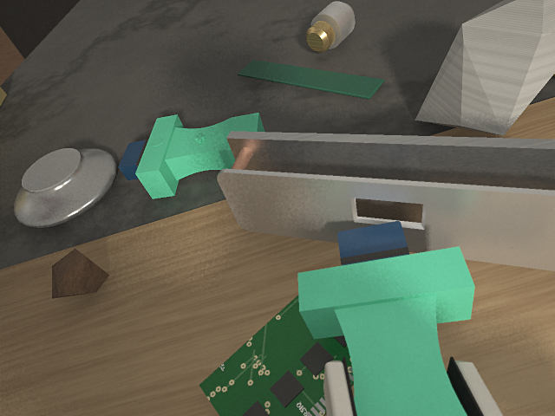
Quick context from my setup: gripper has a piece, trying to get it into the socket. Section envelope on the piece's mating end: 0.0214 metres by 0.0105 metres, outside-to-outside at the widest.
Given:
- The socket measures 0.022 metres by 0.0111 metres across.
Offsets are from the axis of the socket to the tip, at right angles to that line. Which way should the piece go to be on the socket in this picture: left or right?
right

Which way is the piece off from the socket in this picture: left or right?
left

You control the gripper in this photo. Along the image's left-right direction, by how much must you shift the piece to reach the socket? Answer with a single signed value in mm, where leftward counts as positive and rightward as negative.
-4 mm

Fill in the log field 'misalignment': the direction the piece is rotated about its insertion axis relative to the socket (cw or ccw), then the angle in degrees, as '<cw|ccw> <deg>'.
ccw 4

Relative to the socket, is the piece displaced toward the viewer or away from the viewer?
Away from the viewer

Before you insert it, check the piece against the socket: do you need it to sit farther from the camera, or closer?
Closer

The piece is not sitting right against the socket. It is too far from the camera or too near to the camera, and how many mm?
Too far from the camera, by 8 mm.

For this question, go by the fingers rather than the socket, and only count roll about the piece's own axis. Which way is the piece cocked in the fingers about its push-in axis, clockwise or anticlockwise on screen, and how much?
anticlockwise, 17°

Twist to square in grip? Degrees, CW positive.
+17°

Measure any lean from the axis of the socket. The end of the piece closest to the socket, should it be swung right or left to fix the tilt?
It should be swung right.

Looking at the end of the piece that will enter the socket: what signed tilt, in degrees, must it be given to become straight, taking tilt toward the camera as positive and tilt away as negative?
4°
